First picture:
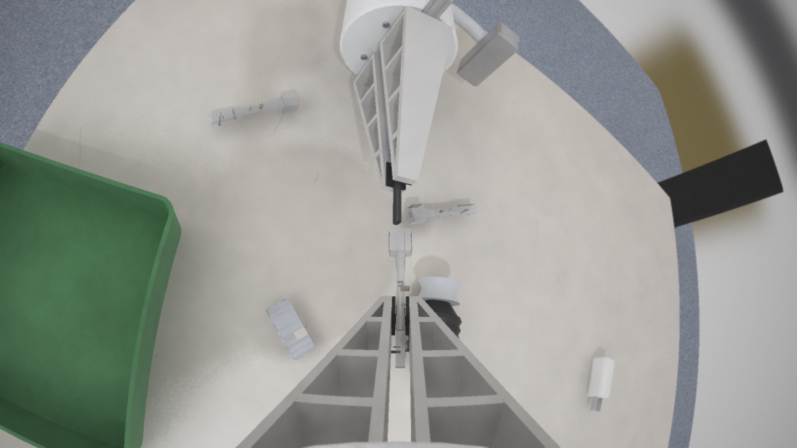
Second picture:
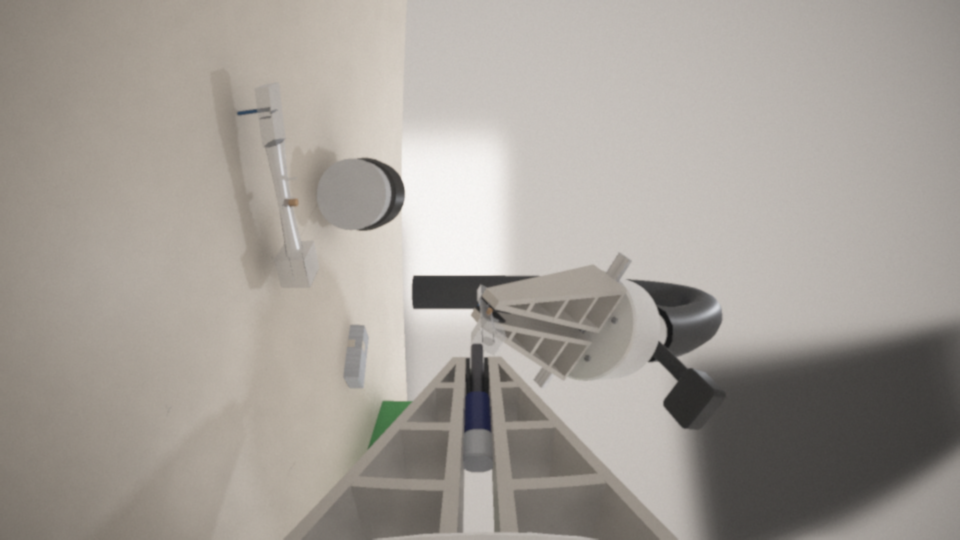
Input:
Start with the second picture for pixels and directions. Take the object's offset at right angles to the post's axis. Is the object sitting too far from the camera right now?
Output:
Yes

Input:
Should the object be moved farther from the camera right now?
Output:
No

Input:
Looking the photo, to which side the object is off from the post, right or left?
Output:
Right

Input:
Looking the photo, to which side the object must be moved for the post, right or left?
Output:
Left

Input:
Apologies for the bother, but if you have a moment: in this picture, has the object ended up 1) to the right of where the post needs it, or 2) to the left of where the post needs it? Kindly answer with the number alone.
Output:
1
